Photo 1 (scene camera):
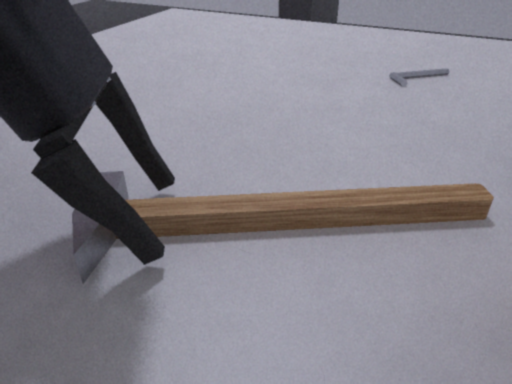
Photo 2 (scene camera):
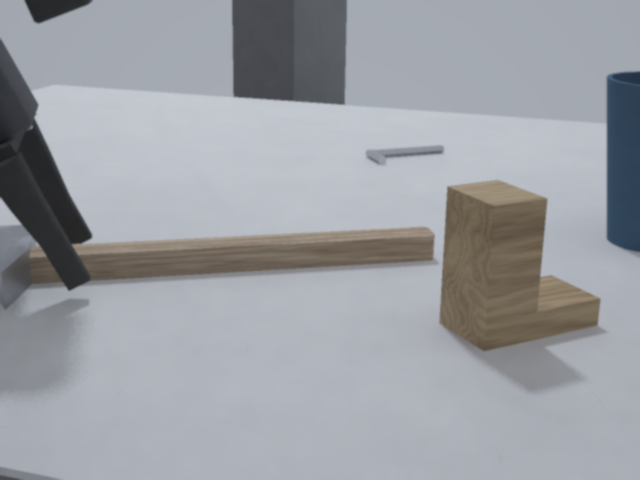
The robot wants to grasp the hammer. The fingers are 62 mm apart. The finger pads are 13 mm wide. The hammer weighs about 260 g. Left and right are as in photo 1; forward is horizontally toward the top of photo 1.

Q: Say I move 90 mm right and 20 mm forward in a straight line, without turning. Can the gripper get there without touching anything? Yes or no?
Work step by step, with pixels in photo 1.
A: Path of the gripper's tip: (161, 215) to (305, 196)
Height above the table: 9 mm to 9 mm
Nothing is in the way.
Answer: Yes
